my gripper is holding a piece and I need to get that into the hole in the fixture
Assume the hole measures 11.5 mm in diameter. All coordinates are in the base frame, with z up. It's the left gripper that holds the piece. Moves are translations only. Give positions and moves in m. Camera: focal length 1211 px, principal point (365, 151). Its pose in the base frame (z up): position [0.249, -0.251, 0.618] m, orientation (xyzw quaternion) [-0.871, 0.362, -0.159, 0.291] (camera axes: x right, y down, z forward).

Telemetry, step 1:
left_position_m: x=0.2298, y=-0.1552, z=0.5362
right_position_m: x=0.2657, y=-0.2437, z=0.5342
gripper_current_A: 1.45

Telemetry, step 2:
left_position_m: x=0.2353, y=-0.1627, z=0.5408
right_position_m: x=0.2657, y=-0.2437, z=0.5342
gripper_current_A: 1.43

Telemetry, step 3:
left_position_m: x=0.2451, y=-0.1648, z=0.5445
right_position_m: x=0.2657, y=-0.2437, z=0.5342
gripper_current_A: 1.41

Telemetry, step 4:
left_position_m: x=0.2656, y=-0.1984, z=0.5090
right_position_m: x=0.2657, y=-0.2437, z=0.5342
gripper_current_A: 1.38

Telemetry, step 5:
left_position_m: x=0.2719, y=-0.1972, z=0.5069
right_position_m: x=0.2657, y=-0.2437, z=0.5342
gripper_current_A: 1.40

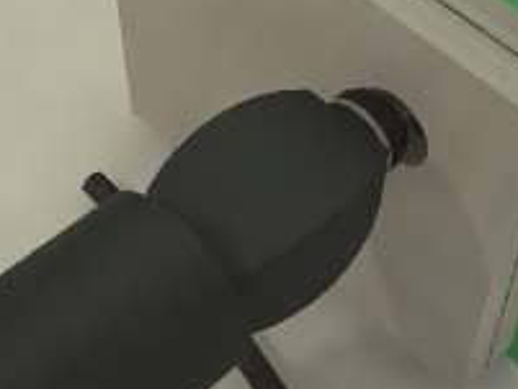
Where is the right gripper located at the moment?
x=0.2657, y=-0.2437, z=0.5342
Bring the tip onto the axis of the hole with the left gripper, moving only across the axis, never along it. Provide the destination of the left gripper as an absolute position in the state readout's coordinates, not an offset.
x=0.2719, y=-0.1985, z=0.5058
